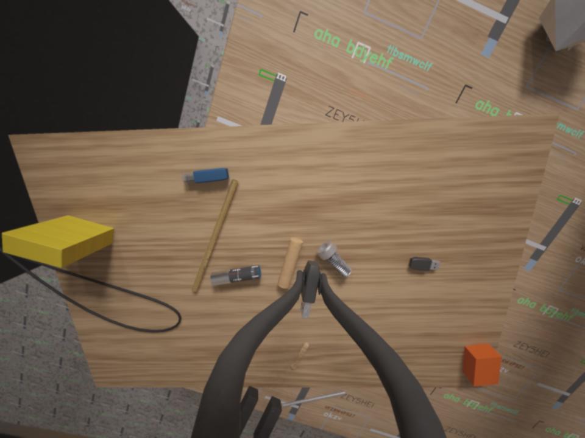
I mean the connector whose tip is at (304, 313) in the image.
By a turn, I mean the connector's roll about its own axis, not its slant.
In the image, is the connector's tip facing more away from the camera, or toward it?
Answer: away
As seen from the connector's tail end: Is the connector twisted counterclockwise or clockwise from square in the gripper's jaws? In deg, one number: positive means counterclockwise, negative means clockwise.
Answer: 8
